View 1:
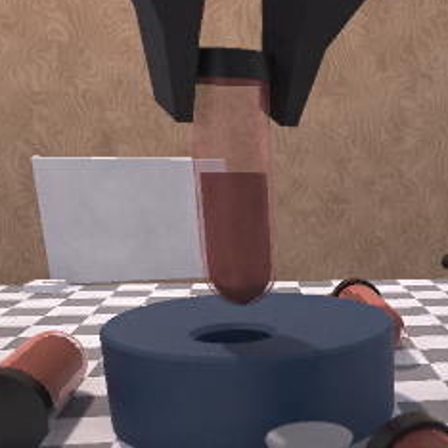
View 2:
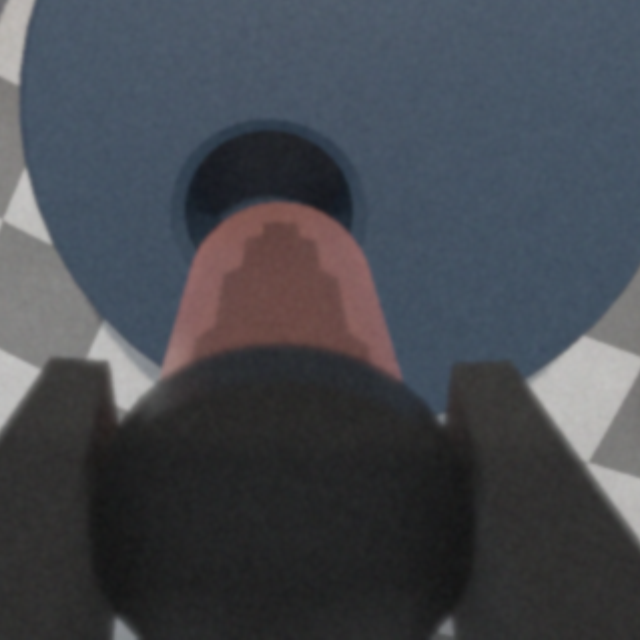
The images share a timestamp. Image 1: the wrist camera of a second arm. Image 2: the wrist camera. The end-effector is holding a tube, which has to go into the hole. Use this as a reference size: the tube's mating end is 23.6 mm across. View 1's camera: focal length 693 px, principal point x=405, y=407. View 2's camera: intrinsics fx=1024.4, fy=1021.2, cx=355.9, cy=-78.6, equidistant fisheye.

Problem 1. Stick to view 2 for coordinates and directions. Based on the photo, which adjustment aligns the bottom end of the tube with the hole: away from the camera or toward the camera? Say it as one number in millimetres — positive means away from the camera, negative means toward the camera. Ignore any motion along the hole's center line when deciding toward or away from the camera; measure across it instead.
-5

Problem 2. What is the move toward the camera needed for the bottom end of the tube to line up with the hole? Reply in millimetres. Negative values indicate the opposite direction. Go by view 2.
5

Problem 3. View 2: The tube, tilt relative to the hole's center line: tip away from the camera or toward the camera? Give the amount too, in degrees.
away, 0.2 degrees

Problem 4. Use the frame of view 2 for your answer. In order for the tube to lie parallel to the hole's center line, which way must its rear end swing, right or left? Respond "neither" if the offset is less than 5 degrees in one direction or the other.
neither

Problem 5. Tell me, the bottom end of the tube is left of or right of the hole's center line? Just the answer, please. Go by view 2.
right

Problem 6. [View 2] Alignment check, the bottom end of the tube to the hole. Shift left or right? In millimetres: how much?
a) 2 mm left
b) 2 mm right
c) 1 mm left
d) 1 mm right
a
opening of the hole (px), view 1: x=233, y=332
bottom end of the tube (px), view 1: x=242, y=304
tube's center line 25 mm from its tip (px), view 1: x=237, y=225
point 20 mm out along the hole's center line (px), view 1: x=229, y=272
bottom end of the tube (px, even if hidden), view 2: x=280, y=266
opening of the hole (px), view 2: x=268, y=215
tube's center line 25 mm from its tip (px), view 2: x=280, y=328
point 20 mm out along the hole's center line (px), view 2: x=266, y=253
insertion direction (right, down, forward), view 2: [-0.07, 0.04, 1.00]
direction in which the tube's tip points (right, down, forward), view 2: [-0.07, 0.04, 1.00]
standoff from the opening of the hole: 10 mm
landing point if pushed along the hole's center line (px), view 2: x=280, y=246
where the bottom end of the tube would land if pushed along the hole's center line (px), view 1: x=244, y=334
